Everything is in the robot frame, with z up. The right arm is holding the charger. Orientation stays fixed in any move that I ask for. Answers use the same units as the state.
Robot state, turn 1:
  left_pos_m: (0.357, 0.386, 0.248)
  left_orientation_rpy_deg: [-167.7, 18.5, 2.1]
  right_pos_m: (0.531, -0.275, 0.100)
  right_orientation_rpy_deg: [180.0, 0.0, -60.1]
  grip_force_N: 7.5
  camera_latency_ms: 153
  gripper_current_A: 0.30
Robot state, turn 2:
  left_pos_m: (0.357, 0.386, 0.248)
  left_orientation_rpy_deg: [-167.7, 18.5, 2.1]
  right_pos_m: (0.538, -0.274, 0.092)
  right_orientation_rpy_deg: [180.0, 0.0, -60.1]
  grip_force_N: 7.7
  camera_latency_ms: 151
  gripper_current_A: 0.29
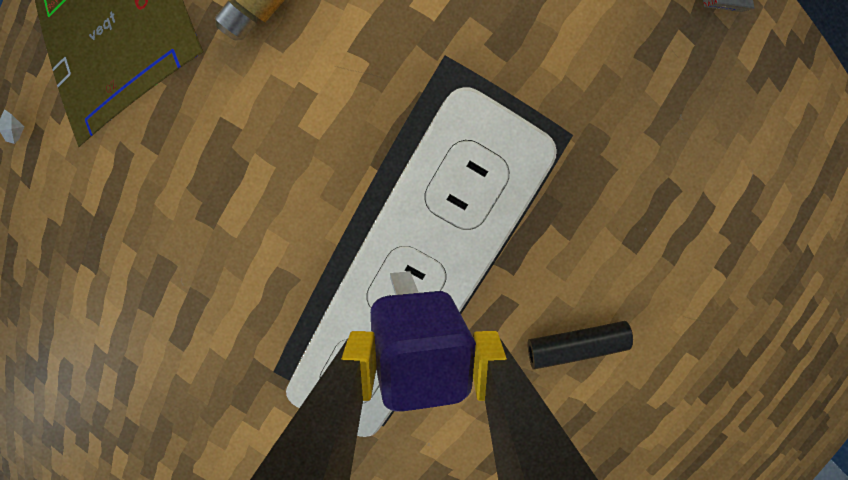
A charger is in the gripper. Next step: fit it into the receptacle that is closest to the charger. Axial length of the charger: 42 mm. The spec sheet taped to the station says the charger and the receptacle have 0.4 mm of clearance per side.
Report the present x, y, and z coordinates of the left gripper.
(0.357, 0.386, 0.248)

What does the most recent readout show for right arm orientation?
[180.0, 0.0, -60.1]

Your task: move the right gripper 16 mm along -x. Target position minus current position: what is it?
(-0.016, 0.000, 0.000)
